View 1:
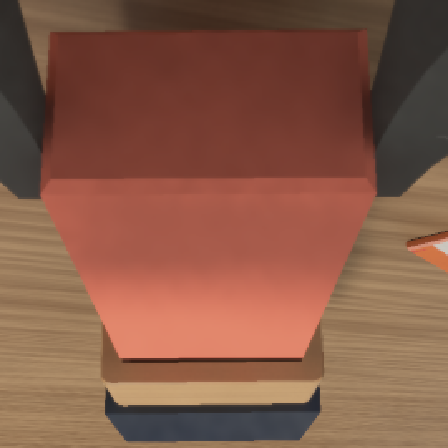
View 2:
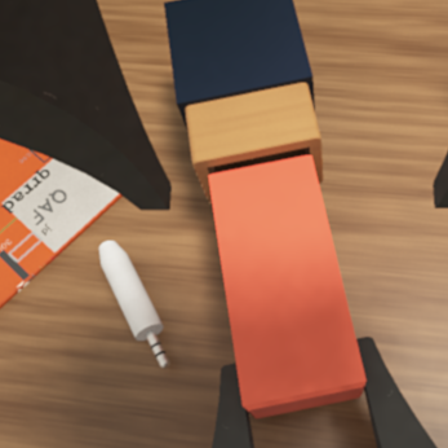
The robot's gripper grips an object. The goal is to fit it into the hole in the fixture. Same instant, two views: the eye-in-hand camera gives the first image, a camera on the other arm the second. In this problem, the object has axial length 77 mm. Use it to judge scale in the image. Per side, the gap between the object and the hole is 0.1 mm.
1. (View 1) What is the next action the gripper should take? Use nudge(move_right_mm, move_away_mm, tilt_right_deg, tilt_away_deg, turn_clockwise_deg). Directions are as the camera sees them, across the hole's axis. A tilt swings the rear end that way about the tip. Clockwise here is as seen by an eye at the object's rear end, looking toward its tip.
nudge(0.0, -0.1, 0, 0, -1)
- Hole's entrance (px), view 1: (211, 313)
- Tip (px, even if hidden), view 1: (211, 310)
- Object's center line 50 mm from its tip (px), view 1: (209, 206)
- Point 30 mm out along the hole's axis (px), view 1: (210, 262)
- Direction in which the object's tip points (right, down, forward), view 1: [0.02, 0.27, 0.96]
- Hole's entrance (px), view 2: (262, 173)
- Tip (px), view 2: (263, 178)
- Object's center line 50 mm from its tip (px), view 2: (289, 315)
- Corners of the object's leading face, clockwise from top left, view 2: (212, 173), (307, 155), (309, 183), (222, 200)
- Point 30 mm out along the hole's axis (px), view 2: (277, 251)
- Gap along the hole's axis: 1.9 mm
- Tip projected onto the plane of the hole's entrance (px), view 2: (262, 174)
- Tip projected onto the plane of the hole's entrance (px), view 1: (211, 313)
